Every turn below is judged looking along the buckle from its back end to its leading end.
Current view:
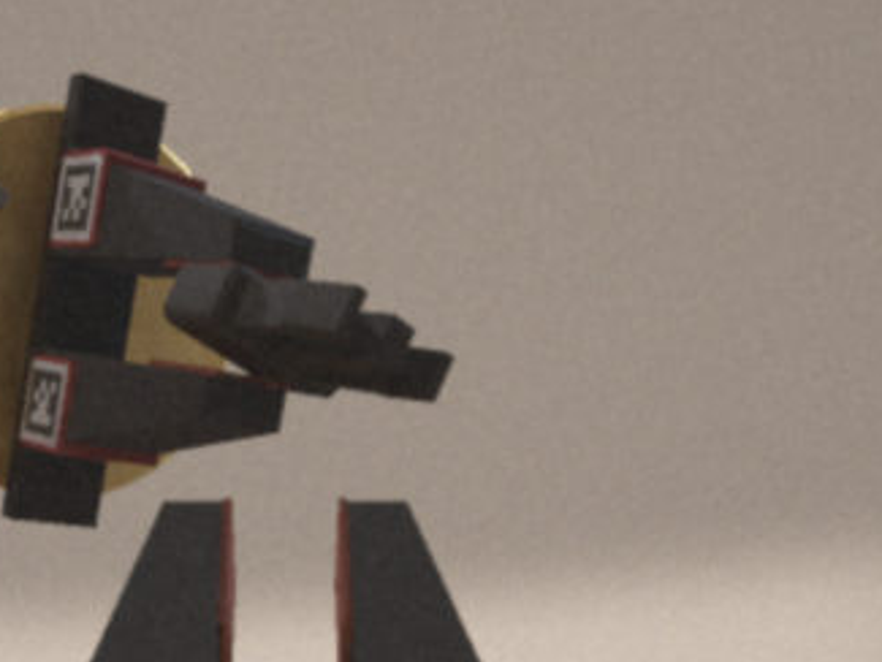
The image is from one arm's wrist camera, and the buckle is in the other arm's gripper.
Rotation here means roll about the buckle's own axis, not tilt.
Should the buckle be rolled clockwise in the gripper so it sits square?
yes
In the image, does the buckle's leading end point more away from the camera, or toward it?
toward
